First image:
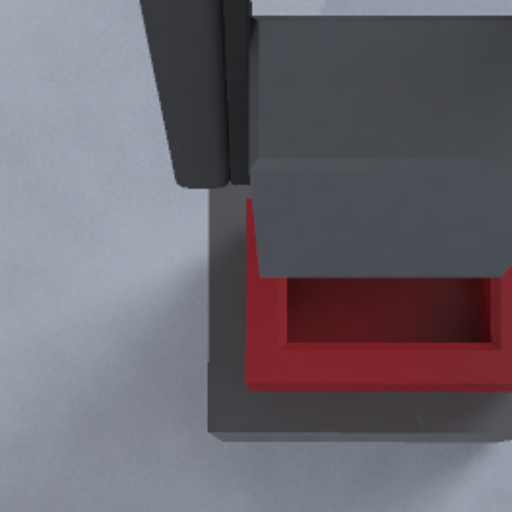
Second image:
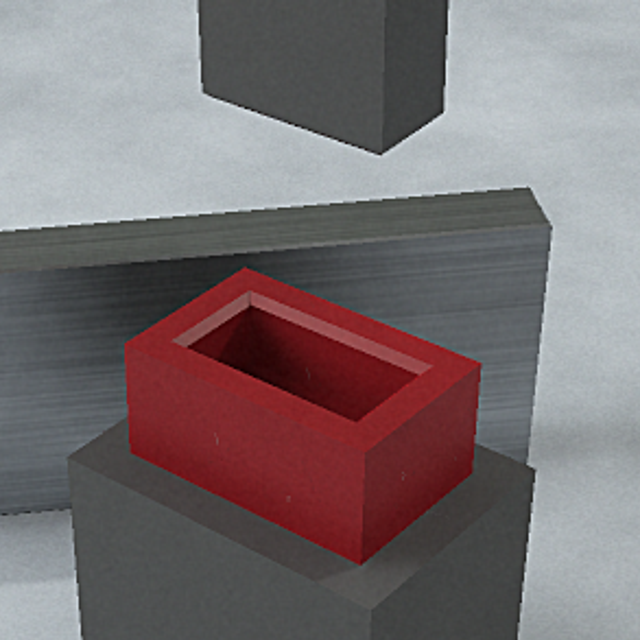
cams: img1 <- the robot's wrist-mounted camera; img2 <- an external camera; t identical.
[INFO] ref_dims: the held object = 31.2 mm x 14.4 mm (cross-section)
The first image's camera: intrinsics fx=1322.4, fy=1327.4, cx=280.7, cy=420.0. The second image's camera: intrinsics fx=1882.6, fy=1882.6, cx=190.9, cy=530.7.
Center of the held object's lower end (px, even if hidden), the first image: [379, 223]
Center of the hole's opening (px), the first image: [389, 290]
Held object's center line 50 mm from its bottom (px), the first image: [418, 100]
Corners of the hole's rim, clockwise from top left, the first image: [287, 239], [492, 240], [492, 341], [287, 341]
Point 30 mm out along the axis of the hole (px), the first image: [407, 260]
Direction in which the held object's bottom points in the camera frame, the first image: [0.00, 0.08, 1.00]
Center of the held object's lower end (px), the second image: [321, 107]
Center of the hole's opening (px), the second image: [300, 353]
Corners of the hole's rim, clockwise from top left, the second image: [184, 340], [250, 297], [420, 367], [355, 415]
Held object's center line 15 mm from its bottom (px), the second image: [320, 5]
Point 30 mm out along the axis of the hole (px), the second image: [303, 179]
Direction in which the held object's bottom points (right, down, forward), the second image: [0.05, 0.77, 0.64]
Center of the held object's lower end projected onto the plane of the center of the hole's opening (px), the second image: [315, 371]
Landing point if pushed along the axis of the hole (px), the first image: [359, 275]

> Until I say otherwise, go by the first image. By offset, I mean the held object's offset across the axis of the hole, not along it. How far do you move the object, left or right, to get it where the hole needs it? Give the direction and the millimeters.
4.9 mm right

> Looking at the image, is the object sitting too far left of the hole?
Yes

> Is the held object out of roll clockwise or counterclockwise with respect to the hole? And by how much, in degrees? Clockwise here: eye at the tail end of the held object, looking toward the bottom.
Counterclockwise, 0.2°

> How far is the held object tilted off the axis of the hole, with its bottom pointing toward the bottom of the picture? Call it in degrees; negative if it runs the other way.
2.1

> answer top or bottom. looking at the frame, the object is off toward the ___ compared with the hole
top
